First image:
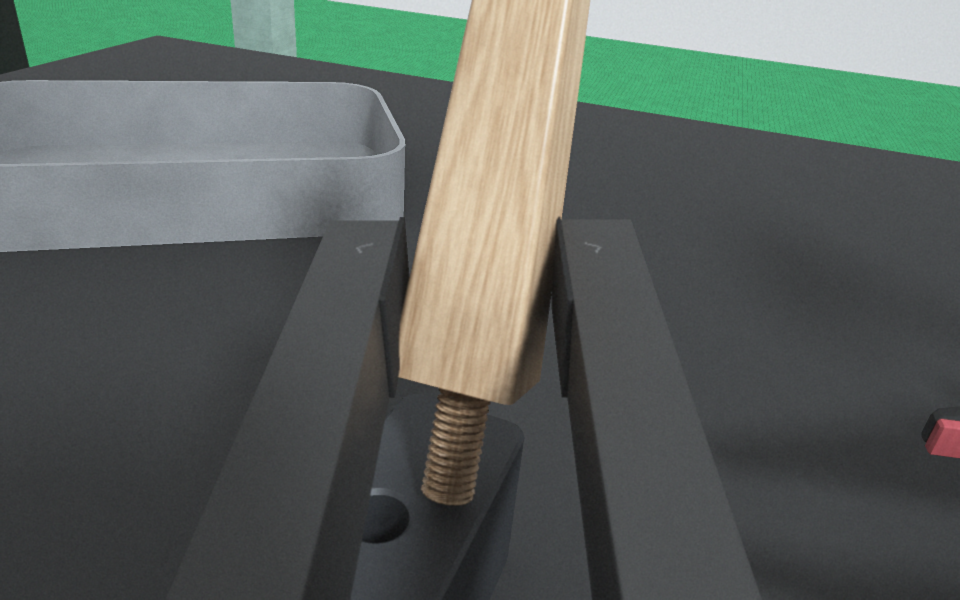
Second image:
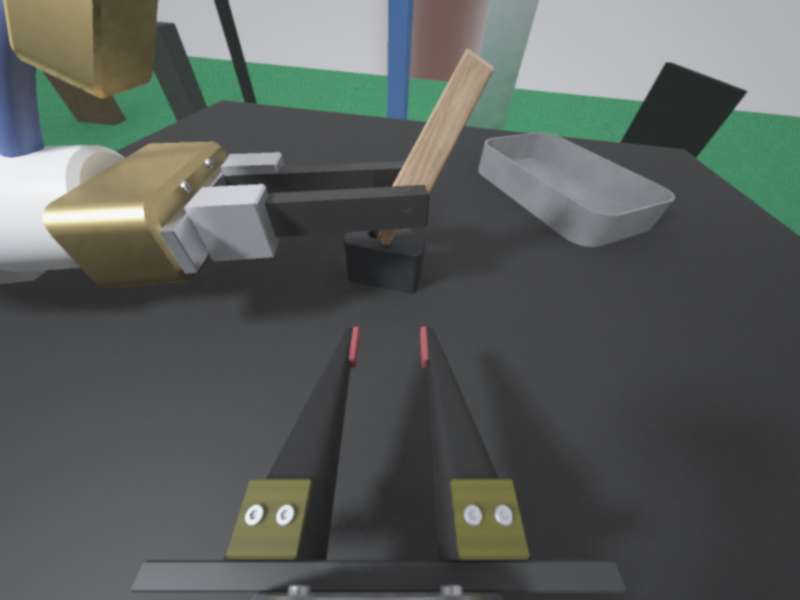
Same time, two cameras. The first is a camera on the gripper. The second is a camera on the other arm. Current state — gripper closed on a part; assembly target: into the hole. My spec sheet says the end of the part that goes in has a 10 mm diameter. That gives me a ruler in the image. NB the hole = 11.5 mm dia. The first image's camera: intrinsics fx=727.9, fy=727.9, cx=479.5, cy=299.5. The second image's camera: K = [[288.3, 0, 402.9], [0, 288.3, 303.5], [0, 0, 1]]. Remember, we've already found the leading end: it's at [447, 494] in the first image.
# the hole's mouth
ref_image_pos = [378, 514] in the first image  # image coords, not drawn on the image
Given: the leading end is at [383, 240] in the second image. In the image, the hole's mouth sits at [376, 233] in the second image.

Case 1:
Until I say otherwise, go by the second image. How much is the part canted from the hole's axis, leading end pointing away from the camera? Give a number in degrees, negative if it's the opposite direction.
4

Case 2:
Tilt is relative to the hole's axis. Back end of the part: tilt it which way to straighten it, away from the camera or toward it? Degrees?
Away from the camera, 4°

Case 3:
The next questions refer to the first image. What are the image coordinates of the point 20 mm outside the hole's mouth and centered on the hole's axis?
[378, 430]

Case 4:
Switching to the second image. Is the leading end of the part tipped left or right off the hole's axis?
left

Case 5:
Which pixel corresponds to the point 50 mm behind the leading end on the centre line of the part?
[416, 179]

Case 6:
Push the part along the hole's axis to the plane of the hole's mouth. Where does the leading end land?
[383, 243]

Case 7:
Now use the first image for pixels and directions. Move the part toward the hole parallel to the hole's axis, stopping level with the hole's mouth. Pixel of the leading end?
[446, 502]

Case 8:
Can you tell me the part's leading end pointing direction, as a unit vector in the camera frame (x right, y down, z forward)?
[-0.17, 0.97, 0.15]

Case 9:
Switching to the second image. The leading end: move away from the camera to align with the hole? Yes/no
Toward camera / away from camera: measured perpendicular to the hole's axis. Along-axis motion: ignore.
yes

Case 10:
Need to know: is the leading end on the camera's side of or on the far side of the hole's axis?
camera's side

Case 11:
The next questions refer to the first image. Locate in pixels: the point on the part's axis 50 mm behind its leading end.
[494, 228]

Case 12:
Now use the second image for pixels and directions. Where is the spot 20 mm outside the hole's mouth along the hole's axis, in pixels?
[376, 208]

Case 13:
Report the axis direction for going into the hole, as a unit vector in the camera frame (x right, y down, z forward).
[-0.05, 0.66, 0.75]

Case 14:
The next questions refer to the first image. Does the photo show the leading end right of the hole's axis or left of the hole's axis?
right

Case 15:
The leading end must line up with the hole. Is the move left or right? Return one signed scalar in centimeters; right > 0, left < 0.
-1.25
